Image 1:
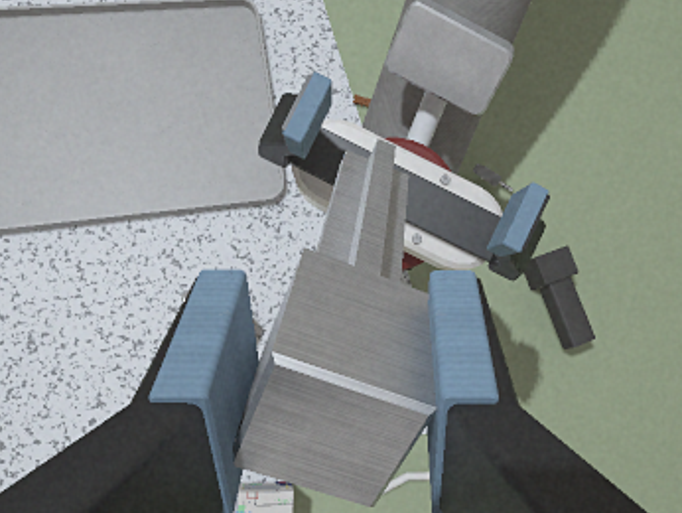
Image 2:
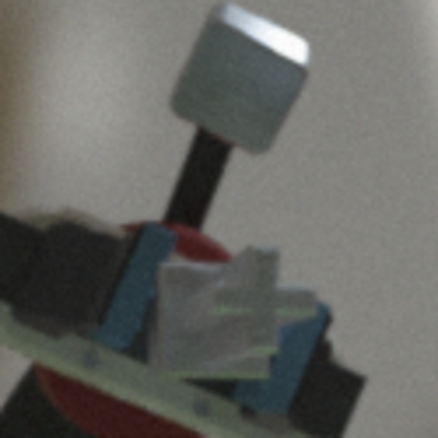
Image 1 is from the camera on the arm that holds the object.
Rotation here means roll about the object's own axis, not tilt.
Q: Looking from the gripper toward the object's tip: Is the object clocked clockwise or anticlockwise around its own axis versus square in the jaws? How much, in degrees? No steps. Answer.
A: clockwise, 22°
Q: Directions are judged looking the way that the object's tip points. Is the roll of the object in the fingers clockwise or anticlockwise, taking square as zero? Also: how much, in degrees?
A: clockwise, 22°
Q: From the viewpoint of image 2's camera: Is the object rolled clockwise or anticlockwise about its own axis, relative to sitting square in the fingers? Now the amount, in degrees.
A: anticlockwise, 22°
